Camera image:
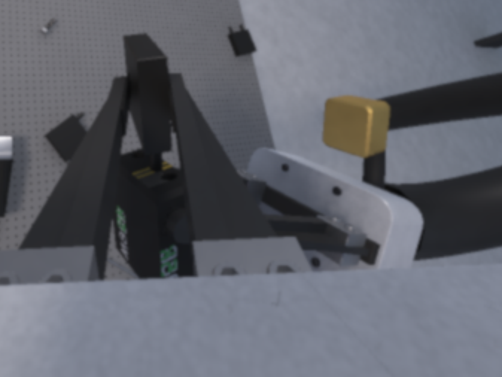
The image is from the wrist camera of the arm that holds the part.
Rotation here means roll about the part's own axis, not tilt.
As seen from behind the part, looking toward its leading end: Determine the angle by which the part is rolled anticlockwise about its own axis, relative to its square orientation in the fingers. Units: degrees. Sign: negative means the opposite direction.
11

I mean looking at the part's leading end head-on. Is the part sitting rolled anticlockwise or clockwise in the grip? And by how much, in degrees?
11° clockwise
